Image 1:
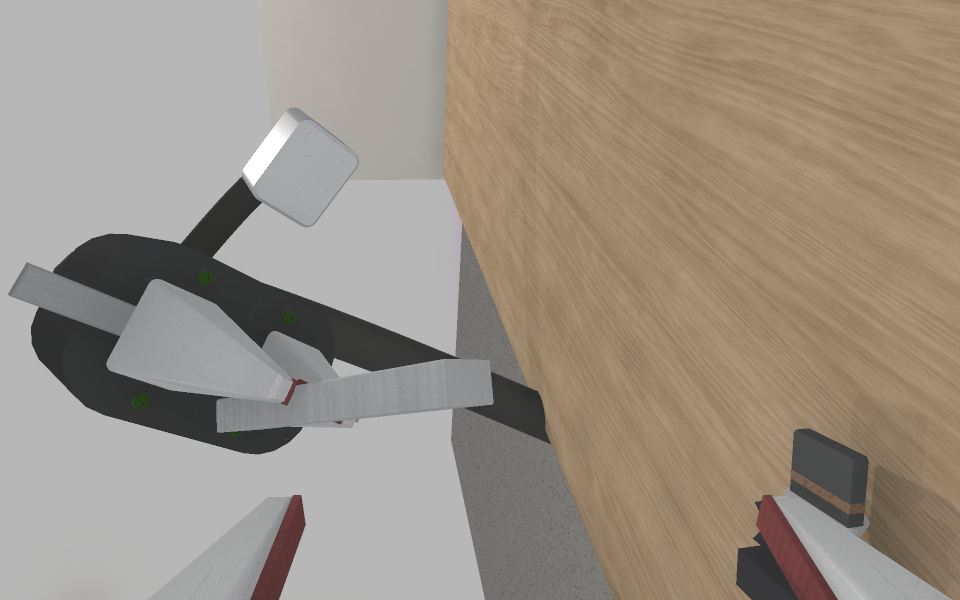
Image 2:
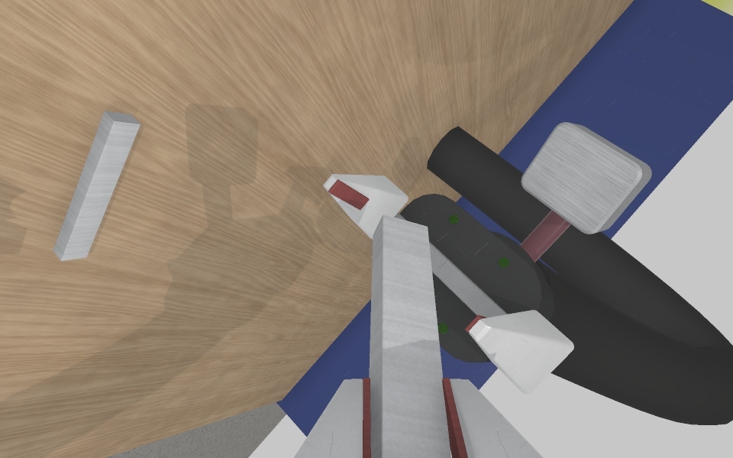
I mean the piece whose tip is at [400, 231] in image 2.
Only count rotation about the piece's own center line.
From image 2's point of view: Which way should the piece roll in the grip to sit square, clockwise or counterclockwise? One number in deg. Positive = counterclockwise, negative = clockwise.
19
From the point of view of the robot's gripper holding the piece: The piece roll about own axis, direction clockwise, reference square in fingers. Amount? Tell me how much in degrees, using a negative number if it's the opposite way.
19
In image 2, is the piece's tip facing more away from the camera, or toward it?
Away
